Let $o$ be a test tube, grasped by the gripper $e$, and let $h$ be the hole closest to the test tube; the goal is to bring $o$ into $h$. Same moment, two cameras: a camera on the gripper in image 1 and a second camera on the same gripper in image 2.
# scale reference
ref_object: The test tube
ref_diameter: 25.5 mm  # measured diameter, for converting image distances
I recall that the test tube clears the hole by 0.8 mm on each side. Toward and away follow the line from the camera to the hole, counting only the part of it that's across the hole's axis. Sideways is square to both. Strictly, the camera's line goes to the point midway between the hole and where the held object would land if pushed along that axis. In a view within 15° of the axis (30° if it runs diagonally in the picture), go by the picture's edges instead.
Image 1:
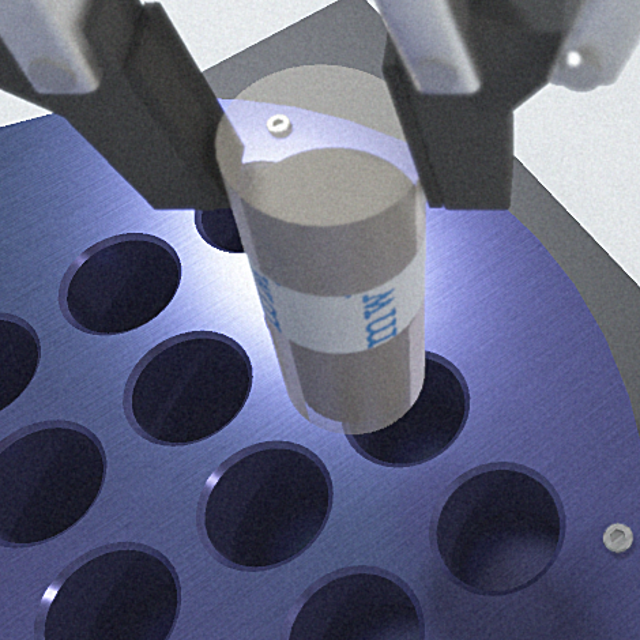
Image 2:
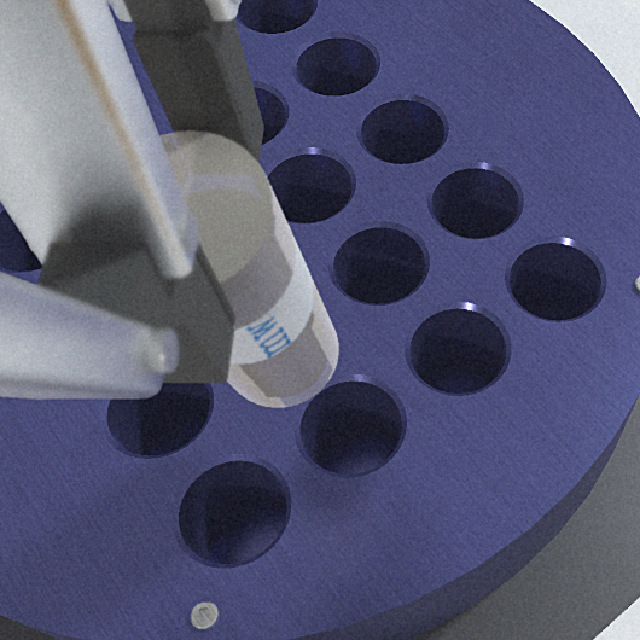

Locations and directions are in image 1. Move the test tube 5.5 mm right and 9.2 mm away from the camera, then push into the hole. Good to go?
Not yet. Swing the test tube's top 9° left and 6° away from the camera, pivoting on its bottom. Then make that move, and guide it straight in.
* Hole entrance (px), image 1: x=405, y=406
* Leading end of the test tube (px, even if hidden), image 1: x=355, y=373
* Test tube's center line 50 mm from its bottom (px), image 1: x=335, y=229
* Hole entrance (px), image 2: x=350, y=424
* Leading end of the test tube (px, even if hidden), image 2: x=281, y=352
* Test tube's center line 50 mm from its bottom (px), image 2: x=221, y=265
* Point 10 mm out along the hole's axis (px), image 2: x=346, y=408
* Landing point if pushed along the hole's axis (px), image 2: x=309, y=425
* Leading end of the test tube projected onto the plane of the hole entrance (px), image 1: x=401, y=450
